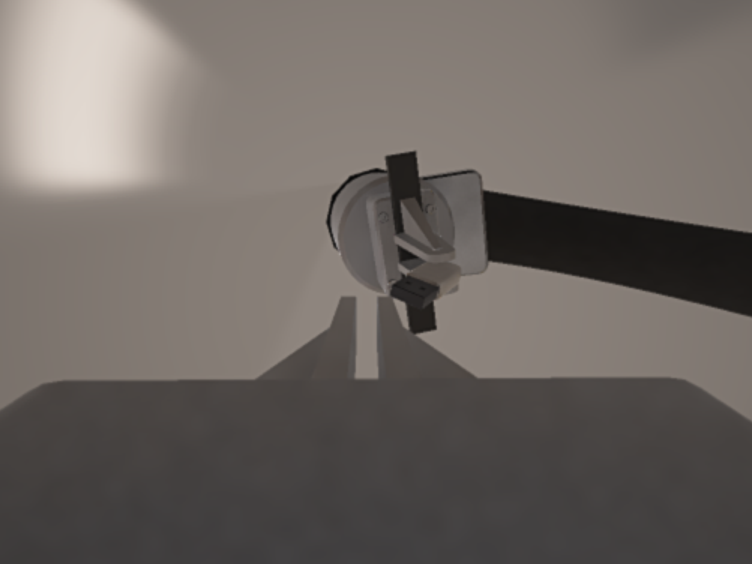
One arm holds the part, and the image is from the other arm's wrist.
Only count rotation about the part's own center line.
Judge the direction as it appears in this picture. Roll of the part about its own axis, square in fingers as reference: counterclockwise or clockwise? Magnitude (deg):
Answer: 20° clockwise

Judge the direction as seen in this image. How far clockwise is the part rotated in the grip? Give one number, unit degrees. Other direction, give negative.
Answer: +20

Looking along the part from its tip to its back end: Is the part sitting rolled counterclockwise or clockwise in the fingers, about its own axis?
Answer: Clockwise
